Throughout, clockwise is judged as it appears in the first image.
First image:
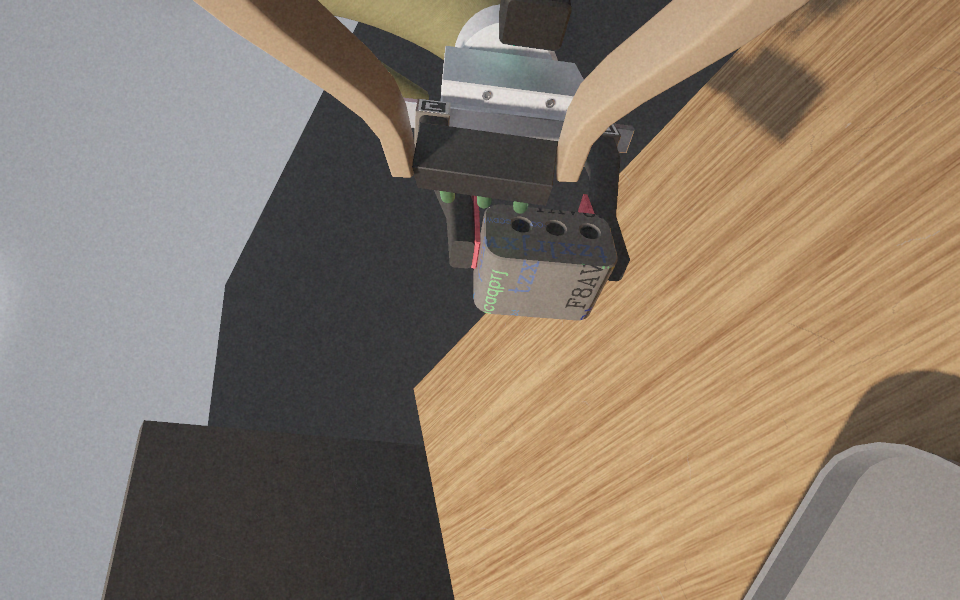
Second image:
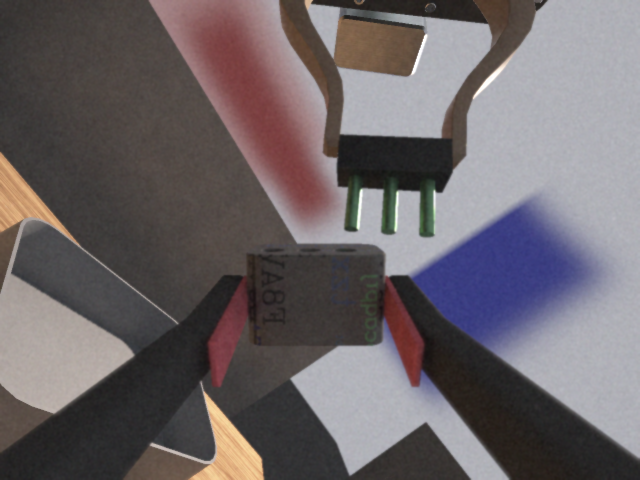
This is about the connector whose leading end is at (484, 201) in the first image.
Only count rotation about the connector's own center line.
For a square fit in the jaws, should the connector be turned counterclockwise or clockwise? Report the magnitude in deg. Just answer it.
7 degrees counterclockwise
